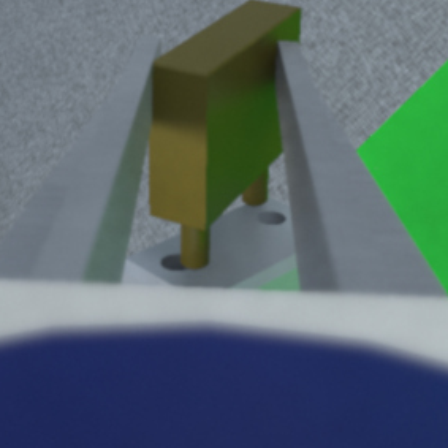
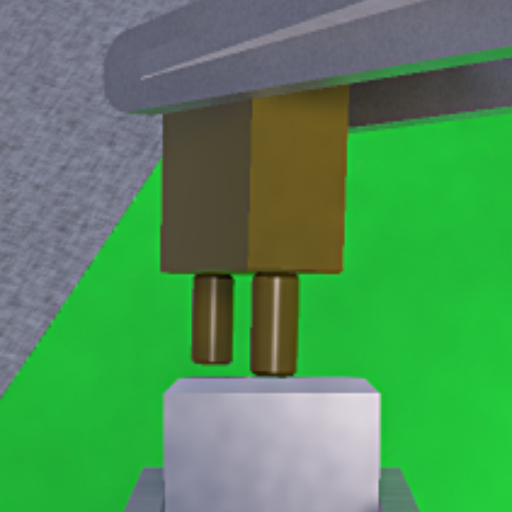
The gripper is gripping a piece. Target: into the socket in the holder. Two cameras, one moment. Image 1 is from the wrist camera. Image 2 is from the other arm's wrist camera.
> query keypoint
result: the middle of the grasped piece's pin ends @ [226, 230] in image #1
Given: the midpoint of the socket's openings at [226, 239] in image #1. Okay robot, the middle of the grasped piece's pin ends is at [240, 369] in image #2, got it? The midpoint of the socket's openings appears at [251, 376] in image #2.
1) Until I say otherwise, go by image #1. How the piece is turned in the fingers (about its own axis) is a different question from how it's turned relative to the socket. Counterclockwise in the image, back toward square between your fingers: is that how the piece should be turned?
Yes

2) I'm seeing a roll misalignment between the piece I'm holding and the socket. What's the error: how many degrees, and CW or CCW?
18.1° CCW

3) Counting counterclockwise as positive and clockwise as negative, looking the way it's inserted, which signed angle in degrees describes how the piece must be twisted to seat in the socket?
-18.1°

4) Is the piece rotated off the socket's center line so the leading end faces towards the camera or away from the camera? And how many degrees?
away, 2.9°

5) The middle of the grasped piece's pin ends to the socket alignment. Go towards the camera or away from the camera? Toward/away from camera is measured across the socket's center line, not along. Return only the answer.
towards

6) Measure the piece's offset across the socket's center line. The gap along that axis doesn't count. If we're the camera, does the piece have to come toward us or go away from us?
toward us
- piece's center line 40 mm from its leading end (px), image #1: [230, 56]
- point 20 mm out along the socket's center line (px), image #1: [228, 153]
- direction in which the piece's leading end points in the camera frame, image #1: [-0.01, 0.93, 0.37]
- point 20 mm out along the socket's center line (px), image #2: [251, 227]
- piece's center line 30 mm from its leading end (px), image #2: [246, 144]
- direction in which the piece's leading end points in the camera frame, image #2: [-0.03, 0.99, 0.13]
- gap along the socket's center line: 1 mm
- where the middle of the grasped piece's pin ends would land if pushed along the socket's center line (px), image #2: [240, 376]
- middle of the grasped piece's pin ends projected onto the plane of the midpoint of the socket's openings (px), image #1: [226, 234]

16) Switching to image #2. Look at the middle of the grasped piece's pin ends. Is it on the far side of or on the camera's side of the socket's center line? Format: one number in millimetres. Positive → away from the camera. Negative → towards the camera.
2

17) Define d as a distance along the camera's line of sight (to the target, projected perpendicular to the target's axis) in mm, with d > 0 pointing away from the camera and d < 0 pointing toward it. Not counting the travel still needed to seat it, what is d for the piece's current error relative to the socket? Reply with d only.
2
